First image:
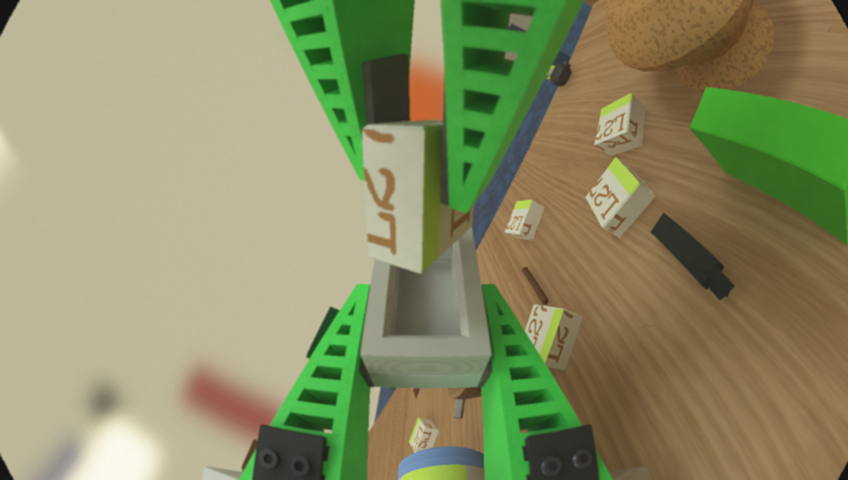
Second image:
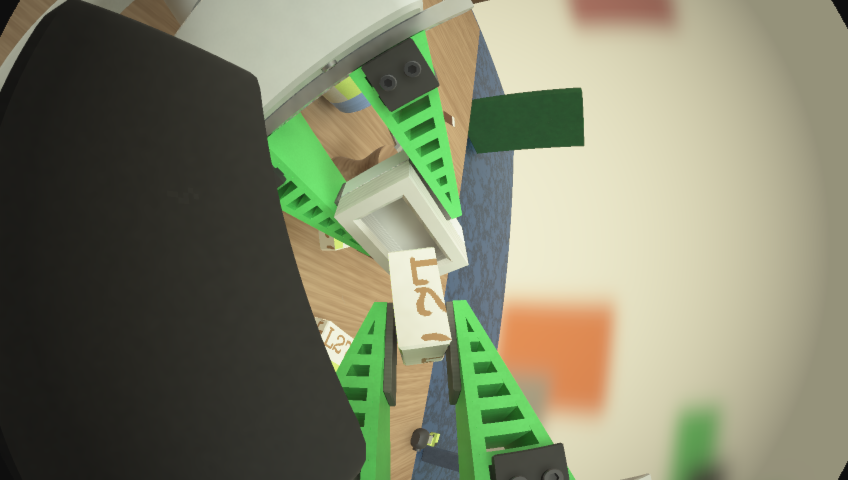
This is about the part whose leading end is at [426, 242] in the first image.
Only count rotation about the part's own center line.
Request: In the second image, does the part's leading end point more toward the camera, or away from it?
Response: away
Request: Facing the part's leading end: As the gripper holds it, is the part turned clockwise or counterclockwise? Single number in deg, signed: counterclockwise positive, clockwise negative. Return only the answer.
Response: 0.9
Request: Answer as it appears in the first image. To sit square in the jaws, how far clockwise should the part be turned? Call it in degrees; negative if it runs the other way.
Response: -0.9
